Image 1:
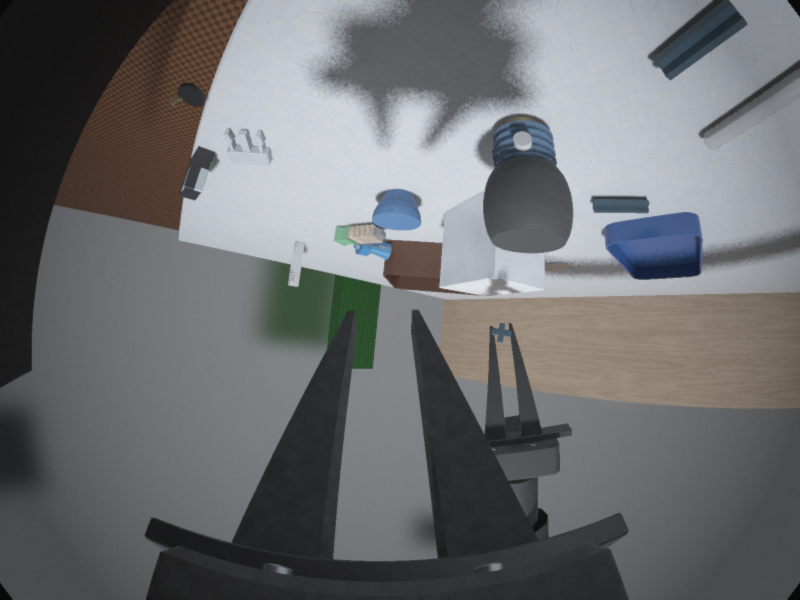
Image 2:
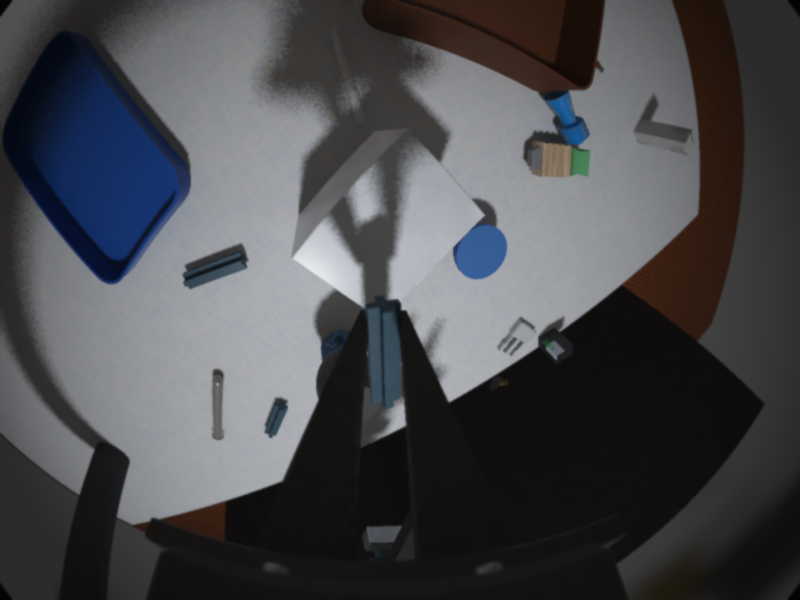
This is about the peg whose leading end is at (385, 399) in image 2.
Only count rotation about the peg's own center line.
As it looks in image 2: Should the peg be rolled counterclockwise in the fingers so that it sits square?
no
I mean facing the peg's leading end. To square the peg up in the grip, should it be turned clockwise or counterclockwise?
counterclockwise
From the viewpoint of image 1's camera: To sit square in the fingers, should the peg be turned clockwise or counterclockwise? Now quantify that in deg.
counterclockwise, 17°
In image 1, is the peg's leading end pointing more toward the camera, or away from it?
toward
